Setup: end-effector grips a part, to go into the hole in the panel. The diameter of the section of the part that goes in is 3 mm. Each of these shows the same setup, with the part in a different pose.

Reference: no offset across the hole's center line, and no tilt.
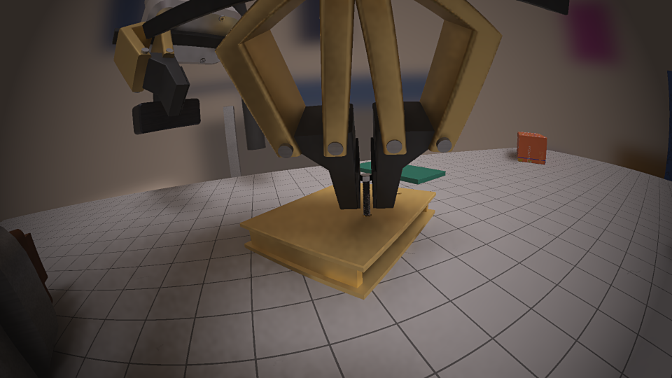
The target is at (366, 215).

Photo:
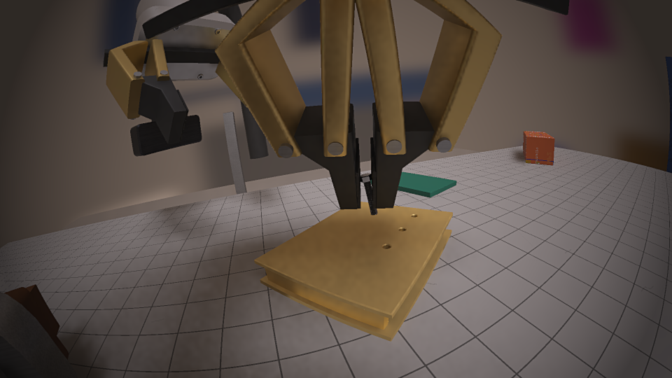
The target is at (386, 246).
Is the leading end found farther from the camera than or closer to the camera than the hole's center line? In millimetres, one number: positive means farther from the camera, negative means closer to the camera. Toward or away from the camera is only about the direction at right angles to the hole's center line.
8.0
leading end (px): (374, 213)
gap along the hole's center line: 11.0 mm
